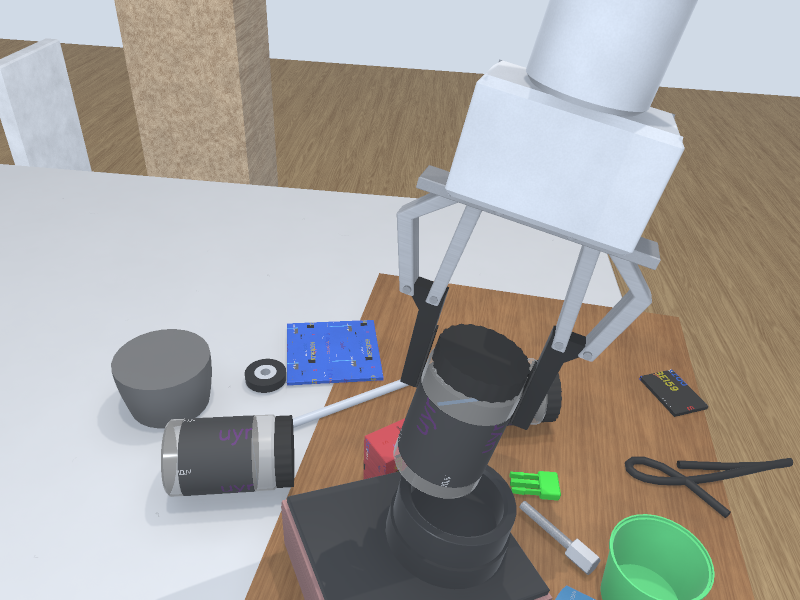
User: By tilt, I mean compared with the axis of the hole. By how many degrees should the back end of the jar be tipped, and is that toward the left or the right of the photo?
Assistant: 5°, toward the left.
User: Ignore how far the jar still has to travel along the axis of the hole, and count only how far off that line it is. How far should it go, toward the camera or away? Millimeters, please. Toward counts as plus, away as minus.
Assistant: +6.9 mm
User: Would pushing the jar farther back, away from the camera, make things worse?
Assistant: Yes
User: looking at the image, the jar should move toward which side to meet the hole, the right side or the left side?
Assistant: the right side
